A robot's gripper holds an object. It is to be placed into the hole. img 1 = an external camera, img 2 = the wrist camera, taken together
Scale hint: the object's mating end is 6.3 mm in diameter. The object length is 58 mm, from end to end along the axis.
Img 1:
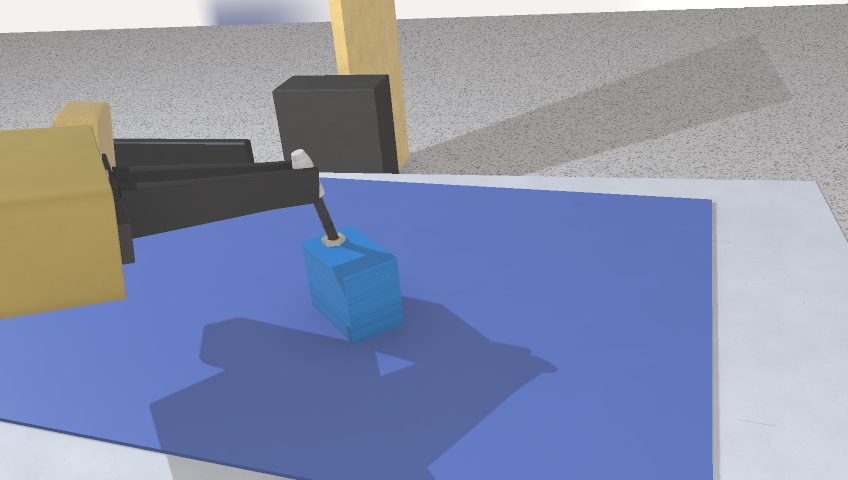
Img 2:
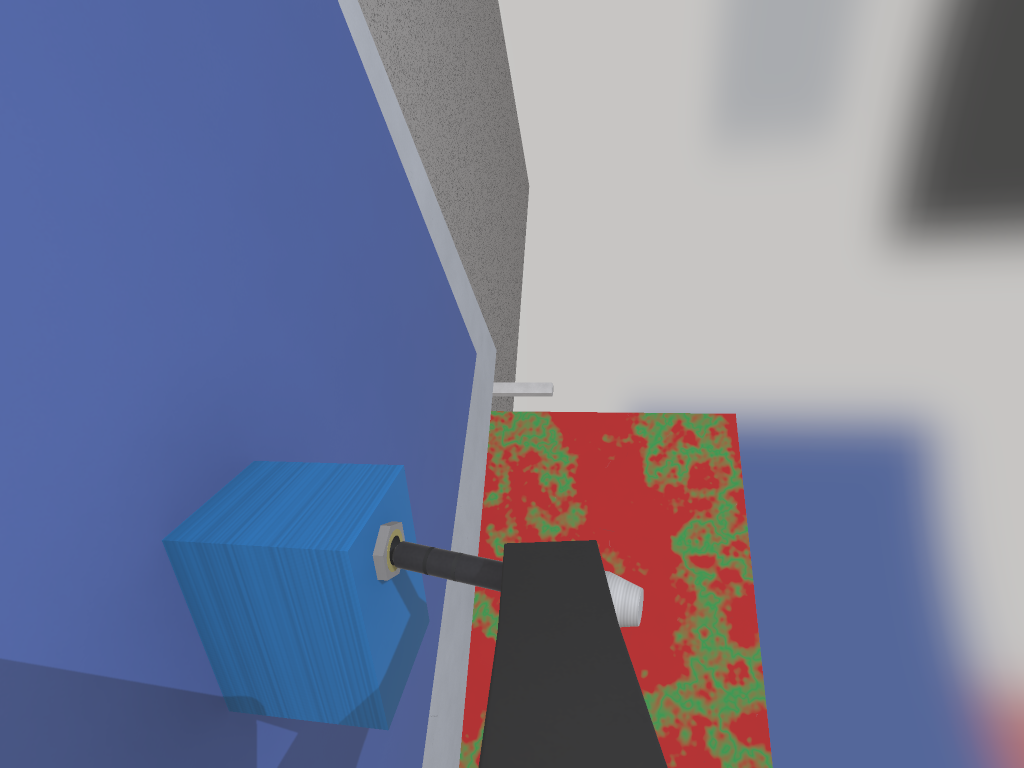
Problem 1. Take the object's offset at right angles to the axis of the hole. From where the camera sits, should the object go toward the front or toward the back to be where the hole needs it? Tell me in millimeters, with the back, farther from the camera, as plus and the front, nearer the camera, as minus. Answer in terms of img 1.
+1 mm
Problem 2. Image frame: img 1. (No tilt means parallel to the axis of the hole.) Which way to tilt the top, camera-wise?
Away from the camera.
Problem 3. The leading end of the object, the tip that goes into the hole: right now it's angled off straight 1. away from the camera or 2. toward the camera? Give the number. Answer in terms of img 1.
1
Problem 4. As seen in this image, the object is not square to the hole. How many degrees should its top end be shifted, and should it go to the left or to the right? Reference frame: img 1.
12 degrees, to the right
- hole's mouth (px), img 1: (333, 237)
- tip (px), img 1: (333, 237)
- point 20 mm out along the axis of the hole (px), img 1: (328, 207)
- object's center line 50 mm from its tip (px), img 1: (302, 165)
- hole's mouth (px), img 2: (395, 550)
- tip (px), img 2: (397, 553)
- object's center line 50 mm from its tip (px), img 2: (599, 598)
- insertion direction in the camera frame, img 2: [-0.99, 0.00, 0.17]
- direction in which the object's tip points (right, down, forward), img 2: [-0.92, -0.06, 0.38]
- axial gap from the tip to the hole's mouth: 1 mm
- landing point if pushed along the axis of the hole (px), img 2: (395, 553)
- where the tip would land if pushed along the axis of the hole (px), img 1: (333, 238)
